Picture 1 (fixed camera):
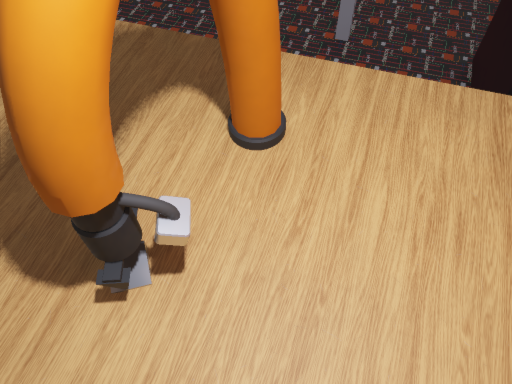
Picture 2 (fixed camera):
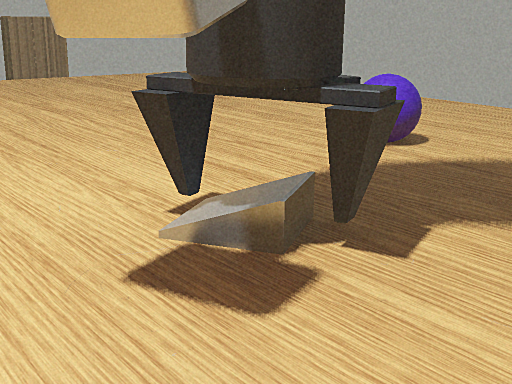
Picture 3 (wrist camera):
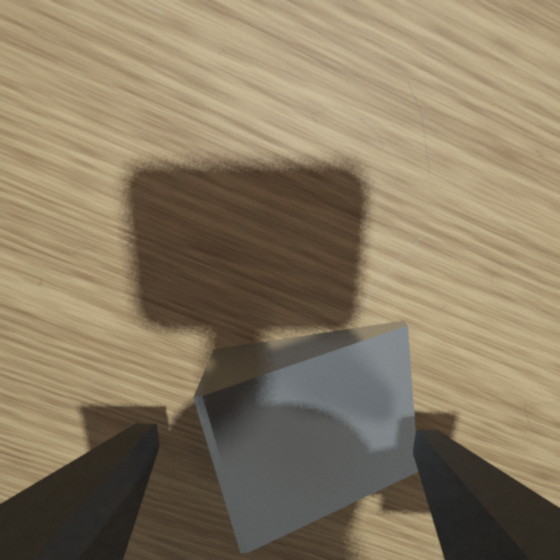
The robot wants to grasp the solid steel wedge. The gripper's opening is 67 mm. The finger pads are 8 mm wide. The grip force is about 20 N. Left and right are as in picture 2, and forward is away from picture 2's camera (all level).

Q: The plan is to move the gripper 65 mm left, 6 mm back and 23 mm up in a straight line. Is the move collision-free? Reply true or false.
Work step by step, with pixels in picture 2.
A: Path of the gripper's tip: [261, 206] to [96, 152]
Height above the table: 11 mm to 34 mm
After 19 mm, a finger hits the solid steel wedge at [287, 198].
Answer: false
